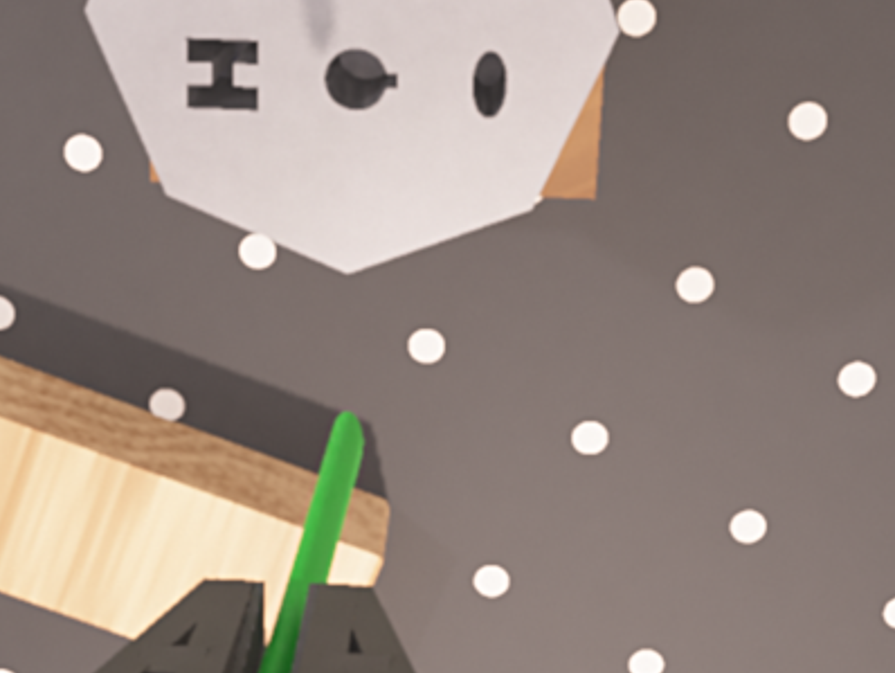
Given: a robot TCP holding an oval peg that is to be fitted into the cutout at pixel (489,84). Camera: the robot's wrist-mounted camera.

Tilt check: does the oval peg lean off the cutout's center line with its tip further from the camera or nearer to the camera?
Nearer
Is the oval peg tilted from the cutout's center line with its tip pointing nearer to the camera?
Yes
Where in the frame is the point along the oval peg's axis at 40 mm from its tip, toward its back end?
[289, 648]
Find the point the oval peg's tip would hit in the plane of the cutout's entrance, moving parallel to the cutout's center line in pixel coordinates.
[370, 327]
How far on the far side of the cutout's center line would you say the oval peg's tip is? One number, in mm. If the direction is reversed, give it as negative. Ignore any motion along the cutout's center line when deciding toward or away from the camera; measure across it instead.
35.0
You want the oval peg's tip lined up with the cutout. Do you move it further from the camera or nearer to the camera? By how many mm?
Nearer, 35.0 mm
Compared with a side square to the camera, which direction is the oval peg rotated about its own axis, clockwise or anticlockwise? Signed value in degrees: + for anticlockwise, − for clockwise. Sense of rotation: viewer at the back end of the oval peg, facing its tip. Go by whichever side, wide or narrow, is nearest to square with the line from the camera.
13
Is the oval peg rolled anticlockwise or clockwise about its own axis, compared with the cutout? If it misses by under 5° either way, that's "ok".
ok
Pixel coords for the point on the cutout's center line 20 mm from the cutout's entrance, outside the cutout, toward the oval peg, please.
[490, 122]
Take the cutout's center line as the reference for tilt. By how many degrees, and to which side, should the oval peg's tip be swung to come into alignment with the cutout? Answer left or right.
2 degrees, left
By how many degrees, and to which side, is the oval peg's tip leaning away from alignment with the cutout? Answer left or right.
2 degrees, right
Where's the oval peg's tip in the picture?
[347, 441]
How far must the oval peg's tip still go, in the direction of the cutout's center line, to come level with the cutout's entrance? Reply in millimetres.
Hard to tell when looking along the axis: roughly 22 to 43 mm. A side view would settle it.
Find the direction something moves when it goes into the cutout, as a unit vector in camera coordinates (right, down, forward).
[0.03, -0.30, 0.95]
